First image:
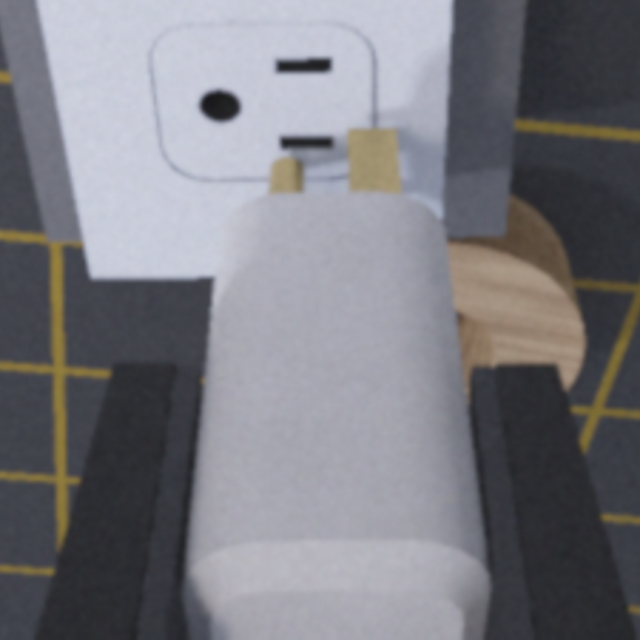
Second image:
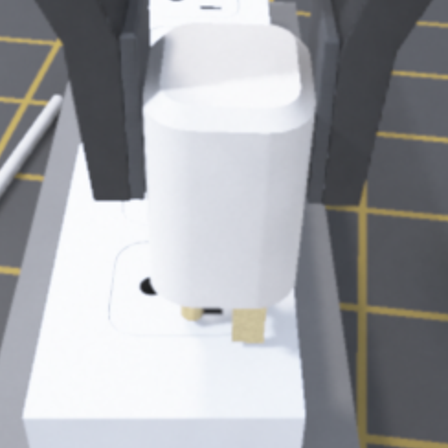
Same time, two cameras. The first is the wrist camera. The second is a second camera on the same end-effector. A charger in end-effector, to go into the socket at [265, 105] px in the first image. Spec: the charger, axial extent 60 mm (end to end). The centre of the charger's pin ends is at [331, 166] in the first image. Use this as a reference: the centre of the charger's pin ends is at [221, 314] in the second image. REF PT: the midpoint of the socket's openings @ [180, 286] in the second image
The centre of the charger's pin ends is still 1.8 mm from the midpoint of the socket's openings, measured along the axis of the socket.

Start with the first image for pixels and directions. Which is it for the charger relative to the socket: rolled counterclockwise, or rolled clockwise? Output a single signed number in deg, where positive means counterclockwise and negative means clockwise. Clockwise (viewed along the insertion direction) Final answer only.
-1.0

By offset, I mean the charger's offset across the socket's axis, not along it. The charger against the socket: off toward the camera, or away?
away

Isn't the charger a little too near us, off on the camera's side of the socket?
No

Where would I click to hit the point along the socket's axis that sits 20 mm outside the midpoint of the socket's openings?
[255, 218]

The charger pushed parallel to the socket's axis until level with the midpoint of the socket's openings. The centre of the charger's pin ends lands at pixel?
[331, 157]

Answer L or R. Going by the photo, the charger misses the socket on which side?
R

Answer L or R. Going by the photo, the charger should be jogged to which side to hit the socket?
L

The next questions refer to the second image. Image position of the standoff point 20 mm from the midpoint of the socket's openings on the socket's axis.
[179, 215]

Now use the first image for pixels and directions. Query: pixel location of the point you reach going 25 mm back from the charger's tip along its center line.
[333, 322]

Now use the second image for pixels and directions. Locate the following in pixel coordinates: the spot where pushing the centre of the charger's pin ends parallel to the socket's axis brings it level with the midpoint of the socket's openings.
[221, 320]

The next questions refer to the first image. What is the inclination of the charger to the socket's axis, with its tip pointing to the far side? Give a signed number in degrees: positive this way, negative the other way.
-1.2

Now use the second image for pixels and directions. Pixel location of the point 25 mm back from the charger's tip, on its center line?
[224, 224]

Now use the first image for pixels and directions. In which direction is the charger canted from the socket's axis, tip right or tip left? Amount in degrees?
0.7 degrees left
